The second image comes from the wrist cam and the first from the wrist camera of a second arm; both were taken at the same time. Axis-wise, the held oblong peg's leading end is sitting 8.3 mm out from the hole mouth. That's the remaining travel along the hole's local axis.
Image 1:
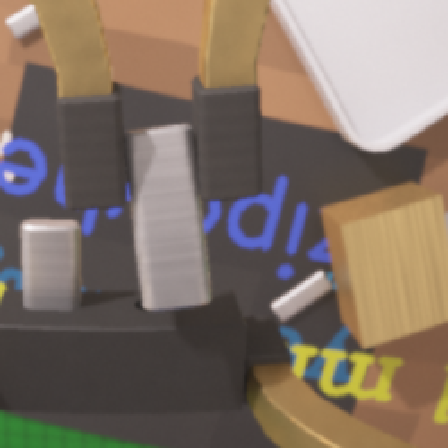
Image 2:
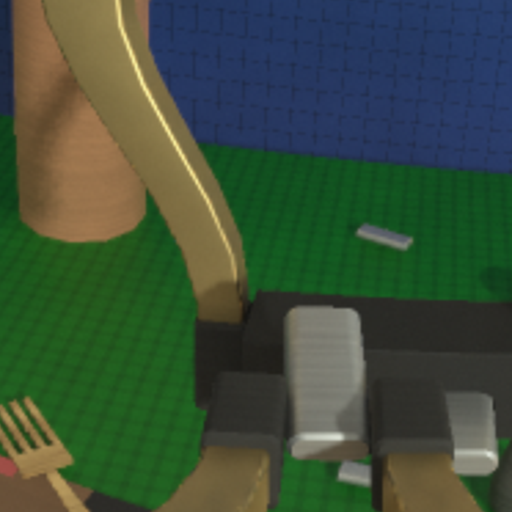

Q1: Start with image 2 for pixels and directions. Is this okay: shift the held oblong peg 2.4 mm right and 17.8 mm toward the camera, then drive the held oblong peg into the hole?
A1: Not yet. That move goes the wrong way. Tilt the held oblong peg's rear end 7.6° left and 7.2° toward the camera, pivoting on its tip. Shift the held oblong peg 2.4 mm right and 17.8 mm away from the camera. Then push it straight in.
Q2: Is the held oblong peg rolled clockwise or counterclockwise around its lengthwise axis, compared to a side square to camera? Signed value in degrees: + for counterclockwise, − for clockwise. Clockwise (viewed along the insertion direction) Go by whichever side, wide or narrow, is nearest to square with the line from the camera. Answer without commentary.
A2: -5.5
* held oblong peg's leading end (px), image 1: (177, 305)
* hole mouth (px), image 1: (164, 304)
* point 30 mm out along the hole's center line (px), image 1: (167, 126)
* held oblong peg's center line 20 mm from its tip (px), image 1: (161, 163)
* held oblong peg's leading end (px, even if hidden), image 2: (322, 317)
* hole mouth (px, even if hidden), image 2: (327, 399)
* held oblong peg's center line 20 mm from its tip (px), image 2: (328, 422)
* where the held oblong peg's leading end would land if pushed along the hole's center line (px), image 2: (327, 288)
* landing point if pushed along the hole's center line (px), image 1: (176, 357)
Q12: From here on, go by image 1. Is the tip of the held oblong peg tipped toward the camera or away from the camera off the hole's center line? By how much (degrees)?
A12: toward, 7.4°
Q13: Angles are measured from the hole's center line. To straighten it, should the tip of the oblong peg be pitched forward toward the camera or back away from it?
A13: The tip should be pitched back away from the camera.
